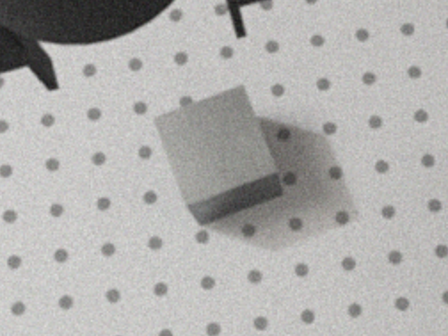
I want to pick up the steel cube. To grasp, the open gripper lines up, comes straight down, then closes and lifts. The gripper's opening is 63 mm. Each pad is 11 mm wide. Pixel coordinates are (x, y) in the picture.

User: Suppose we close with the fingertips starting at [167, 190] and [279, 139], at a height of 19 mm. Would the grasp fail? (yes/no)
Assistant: no
